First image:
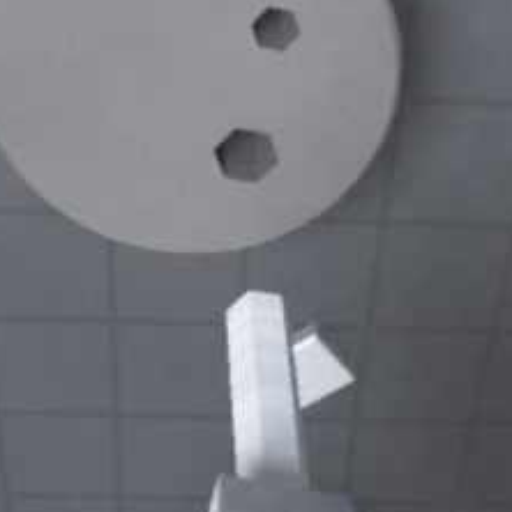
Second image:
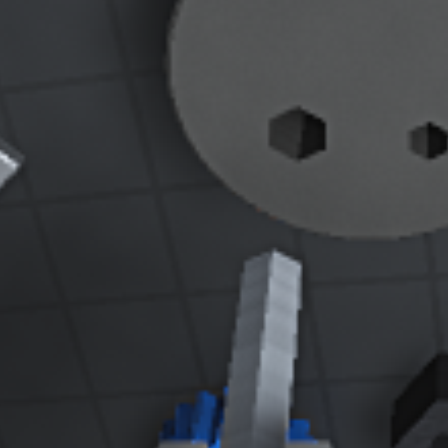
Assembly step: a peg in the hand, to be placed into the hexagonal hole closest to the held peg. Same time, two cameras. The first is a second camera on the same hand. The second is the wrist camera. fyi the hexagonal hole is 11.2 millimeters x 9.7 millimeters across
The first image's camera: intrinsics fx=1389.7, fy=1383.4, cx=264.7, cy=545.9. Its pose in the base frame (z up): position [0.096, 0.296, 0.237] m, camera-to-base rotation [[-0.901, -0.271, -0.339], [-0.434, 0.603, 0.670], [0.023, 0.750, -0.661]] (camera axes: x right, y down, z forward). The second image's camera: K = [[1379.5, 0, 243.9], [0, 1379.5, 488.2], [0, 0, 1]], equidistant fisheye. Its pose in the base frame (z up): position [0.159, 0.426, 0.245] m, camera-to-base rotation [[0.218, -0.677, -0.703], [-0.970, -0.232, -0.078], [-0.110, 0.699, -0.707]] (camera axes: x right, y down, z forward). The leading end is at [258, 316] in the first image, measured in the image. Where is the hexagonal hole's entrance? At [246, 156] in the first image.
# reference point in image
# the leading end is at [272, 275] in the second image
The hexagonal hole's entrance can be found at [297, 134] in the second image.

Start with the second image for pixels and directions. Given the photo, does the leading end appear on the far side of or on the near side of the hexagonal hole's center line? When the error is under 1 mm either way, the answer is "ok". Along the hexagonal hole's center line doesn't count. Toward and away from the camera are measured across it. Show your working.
The second image: leading end at [272, 275], hexagonal hole at [297, 134]
The first image: leading end at [258, 316], hexagonal hole at [246, 156]
Let g be the gap along the axis, d the offset away from the second image's camera, and s the offset to the right in the second image
s ≈ -0.3 mm
In the second image it looks 21.6 mm out along the axis: 0.5 g + 0.86 d = 21.6
In the first image it looks 1.2 mm across the axis (right is positive): 0.94 d + 0.35 s = 1.2
Solving: g = 40.8 mm, d = 1.4 mm
Final answer: far side
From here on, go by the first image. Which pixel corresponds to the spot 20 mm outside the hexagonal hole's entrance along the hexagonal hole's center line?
[248, 227]
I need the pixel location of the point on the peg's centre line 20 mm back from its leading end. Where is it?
[266, 406]
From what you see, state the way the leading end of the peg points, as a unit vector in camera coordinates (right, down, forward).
[-0.06, -0.74, 0.68]
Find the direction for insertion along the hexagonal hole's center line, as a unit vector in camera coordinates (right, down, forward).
[-0.02, -0.75, 0.66]
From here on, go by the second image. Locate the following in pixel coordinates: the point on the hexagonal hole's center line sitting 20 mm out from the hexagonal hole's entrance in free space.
[287, 195]
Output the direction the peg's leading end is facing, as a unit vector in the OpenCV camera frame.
[0.08, -0.72, 0.69]
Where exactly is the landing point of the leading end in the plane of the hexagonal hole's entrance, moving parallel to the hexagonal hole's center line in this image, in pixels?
[294, 141]
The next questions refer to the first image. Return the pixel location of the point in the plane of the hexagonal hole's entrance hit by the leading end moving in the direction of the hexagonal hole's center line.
[254, 160]
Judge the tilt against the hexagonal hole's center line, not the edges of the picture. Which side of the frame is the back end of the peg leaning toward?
Right
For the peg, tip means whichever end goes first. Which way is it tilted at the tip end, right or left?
left
